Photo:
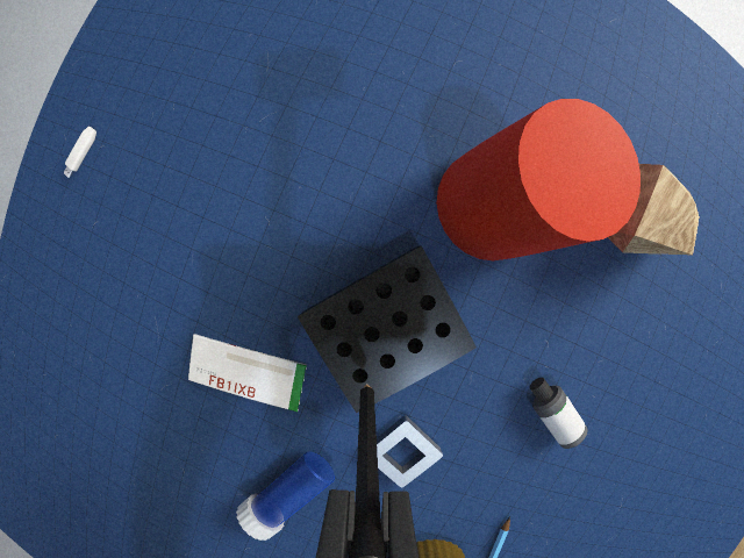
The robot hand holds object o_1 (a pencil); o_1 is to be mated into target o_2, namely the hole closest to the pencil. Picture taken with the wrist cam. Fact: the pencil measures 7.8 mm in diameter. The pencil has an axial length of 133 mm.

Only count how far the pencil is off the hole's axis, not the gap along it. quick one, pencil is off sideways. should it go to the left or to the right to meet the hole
to the left

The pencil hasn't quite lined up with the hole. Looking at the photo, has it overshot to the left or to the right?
It has overshot to the right.
